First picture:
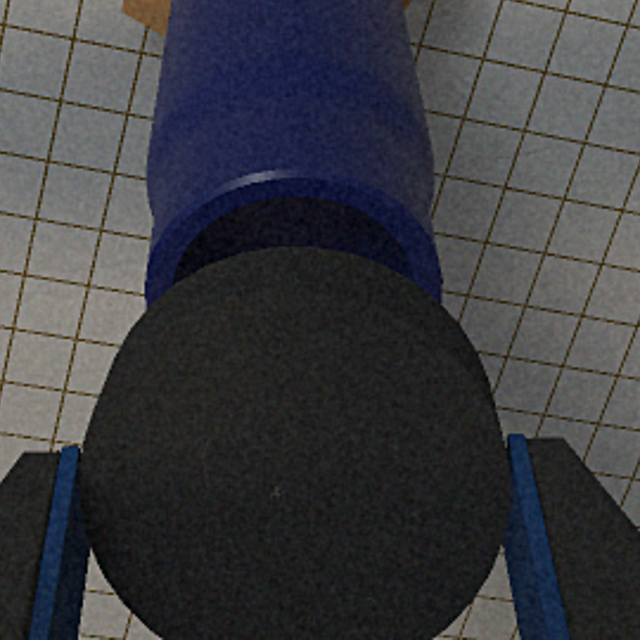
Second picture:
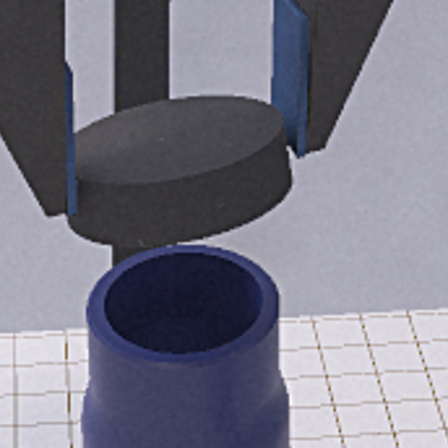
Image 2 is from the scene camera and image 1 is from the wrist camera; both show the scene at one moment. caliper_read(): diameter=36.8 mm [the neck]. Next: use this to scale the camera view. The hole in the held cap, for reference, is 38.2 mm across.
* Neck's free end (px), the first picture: (294, 298)
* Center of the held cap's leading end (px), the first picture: (297, 432)
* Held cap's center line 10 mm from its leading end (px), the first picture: (294, 481)
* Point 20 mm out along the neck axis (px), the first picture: (297, 412)
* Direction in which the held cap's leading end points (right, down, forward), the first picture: [0.03, -0.21, 0.98]
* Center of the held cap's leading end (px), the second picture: (180, 198)
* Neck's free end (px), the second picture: (183, 301)
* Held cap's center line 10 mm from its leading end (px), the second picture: (172, 148)
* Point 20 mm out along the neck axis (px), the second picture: (181, 216)
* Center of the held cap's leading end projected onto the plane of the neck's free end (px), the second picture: (182, 299)
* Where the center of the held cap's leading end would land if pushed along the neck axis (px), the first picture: (294, 295)

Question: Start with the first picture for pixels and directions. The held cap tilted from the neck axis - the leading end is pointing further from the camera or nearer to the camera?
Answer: Further

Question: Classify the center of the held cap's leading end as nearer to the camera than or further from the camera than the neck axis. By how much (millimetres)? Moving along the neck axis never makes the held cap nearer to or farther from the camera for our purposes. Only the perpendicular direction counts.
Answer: 1 mm nearer

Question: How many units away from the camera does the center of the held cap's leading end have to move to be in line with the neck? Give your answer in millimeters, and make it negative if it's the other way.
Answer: 1

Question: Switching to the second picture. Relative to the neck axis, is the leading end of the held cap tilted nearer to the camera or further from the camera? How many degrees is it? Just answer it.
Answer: 14.1° nearer

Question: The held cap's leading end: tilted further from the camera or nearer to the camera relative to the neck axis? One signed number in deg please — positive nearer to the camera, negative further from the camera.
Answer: 14.1
